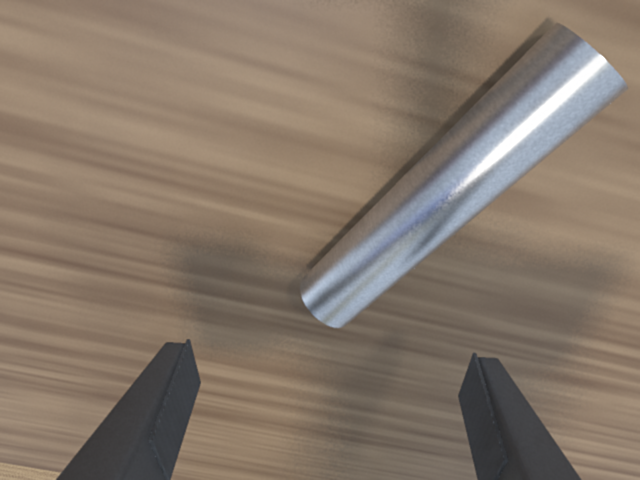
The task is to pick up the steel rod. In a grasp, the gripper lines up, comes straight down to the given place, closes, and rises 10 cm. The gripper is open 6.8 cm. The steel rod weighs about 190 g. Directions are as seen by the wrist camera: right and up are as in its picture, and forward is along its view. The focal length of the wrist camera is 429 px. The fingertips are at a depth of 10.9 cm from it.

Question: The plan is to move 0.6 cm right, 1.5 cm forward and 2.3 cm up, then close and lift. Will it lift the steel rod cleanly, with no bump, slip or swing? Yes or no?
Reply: Yes

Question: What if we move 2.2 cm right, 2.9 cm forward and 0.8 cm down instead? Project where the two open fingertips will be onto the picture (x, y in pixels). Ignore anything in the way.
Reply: (290, 360) and (503, 371)

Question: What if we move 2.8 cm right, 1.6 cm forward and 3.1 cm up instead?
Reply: (306, 241) and (541, 250)
